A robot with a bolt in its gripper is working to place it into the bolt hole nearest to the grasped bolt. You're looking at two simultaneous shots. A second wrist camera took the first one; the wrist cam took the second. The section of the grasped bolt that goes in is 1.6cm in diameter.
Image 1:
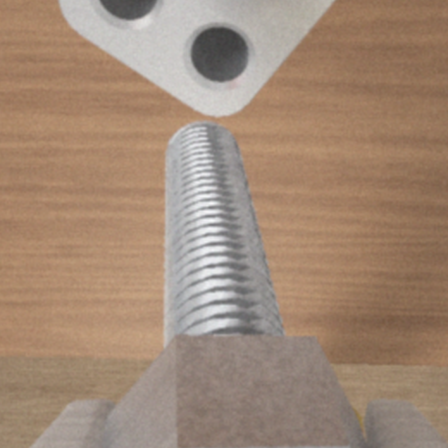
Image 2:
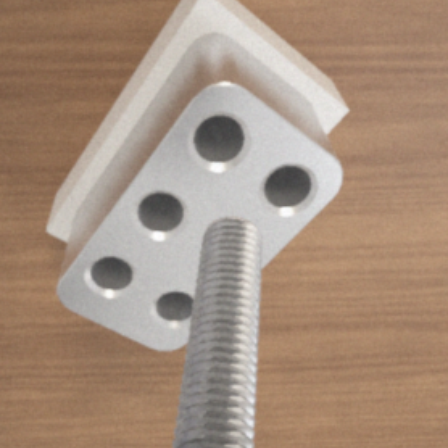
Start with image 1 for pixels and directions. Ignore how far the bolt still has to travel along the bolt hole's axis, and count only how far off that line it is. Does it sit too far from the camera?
No.
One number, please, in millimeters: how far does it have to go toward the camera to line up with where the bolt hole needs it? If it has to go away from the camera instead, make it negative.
-1 mm
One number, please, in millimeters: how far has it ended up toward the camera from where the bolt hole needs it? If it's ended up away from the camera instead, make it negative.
+1 mm
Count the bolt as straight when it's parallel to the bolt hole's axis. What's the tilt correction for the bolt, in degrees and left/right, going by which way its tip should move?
7° right
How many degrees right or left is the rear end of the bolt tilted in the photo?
7° right.
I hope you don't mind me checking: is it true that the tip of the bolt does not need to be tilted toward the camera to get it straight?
No
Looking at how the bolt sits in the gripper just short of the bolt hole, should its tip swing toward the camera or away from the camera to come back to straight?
Its tip should swing 8° toward the camera.
